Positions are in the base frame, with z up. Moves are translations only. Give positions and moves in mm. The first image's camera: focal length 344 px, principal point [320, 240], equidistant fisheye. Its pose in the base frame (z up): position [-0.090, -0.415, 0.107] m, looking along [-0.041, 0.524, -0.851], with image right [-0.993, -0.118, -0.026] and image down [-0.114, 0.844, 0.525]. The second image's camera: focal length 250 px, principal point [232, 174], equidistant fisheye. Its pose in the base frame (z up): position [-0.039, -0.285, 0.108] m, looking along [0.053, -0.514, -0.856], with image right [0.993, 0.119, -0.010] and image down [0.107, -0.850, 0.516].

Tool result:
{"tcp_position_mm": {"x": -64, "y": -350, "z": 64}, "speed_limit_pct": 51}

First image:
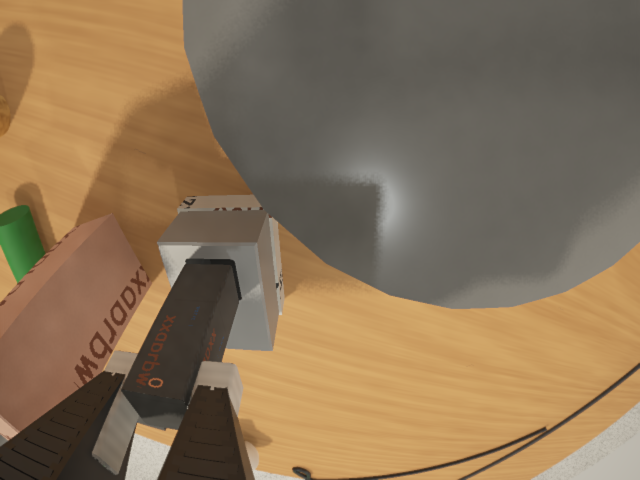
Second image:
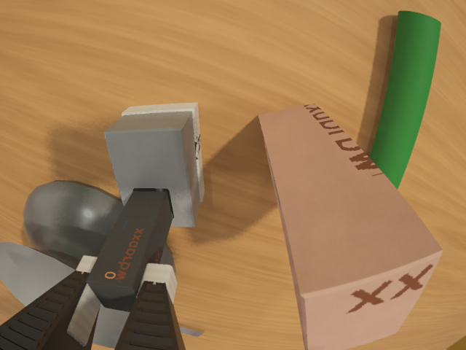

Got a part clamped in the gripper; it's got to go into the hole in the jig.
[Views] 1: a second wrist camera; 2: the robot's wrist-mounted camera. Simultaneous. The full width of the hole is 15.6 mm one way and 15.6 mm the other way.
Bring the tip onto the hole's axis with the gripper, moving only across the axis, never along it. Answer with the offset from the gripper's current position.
{"x": 0, "y": 0, "z": 0}
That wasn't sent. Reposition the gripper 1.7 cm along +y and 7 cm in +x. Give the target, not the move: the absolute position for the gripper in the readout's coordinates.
{"x": 6, "y": -333, "z": 64}
